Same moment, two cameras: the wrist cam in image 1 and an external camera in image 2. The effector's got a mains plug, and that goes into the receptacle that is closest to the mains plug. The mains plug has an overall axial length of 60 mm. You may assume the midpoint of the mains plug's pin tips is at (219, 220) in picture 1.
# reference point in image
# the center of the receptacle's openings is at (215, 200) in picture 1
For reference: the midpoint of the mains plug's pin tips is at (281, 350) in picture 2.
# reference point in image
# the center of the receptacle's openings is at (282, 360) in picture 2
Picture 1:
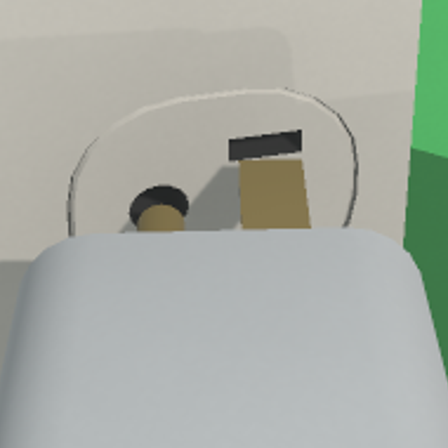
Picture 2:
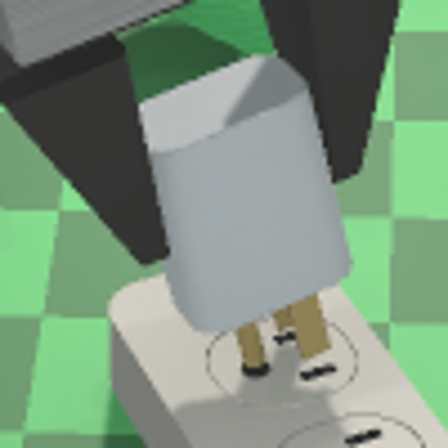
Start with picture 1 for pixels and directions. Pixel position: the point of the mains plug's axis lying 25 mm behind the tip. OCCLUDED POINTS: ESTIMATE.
(223, 409)
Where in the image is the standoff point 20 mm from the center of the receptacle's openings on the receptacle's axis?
(256, 363)
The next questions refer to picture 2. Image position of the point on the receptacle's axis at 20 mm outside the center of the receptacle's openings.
(282, 283)
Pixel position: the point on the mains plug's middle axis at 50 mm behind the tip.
(225, 145)
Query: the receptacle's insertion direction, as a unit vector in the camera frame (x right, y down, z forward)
[-0.04, 0.84, 0.54]
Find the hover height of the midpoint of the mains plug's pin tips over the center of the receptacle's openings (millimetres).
2.8 mm
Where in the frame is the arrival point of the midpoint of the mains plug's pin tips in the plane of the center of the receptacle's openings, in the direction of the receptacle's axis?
(281, 360)
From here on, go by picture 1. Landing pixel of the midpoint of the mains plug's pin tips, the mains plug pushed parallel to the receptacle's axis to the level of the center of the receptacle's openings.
(214, 201)
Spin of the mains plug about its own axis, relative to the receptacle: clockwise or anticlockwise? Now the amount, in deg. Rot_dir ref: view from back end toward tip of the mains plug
0.0°
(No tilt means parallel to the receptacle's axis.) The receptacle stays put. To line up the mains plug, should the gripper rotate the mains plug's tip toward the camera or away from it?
Rotate the tip 11.1° toward the camera.
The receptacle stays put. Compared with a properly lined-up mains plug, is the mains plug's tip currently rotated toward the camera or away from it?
The tip is rotated 11.1° away from the camera.
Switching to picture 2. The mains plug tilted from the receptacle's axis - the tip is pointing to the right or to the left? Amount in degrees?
Right, 12.9°
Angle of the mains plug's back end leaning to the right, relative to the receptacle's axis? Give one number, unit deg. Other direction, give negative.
-12.9
